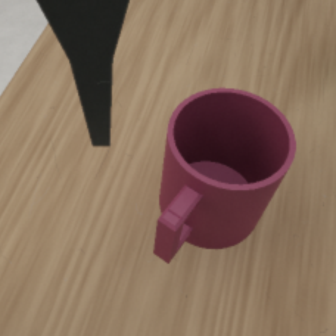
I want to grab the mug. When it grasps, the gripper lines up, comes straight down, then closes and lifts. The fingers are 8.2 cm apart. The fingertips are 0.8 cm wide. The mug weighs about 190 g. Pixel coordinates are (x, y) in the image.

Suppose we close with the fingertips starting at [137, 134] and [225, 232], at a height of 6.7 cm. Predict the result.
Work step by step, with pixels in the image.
Way in: clear.
The fingers overlap it by 1.7 cm from their tips.
Width at the pads: 3.3 cm
Once gripped, the pads press on it head-on.
Weight: about 190 g
Center of mass: [212, 183], 3.0 cm horizontally from the middle of where it's gripped
The pads can hold that.
Answer: It's held firmly, and lifts cleanly.
